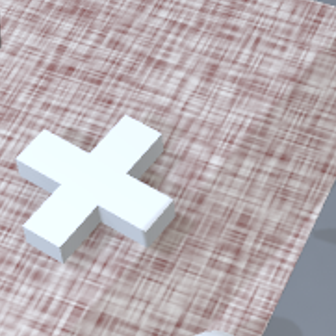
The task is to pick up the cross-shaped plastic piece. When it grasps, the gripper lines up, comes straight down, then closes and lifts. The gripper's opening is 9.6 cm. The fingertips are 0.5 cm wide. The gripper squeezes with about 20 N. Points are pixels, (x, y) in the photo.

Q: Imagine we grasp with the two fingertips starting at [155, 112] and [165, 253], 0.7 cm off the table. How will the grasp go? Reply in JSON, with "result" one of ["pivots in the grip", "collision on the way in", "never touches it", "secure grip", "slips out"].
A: {"result": "slips out"}
